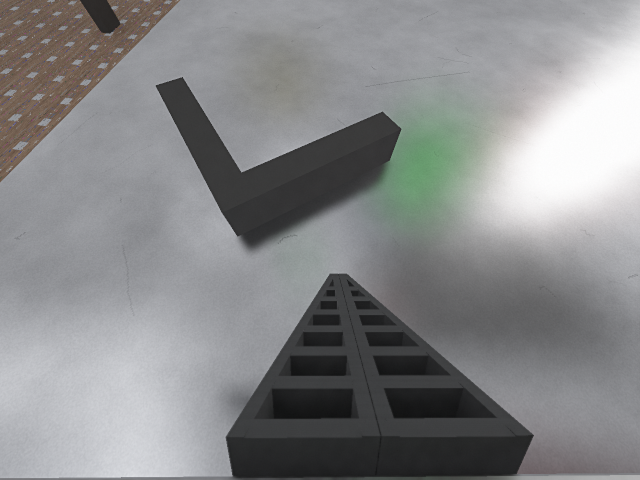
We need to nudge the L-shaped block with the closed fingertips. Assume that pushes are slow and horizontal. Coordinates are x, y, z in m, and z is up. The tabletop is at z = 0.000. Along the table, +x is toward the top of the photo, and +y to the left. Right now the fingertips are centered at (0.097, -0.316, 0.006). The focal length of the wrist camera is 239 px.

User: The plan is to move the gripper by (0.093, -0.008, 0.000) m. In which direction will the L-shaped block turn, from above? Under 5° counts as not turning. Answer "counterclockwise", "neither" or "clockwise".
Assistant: counterclockwise

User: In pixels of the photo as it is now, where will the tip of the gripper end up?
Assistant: (345, 140)

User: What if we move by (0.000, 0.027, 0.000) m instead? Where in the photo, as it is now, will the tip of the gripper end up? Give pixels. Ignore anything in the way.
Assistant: (280, 282)
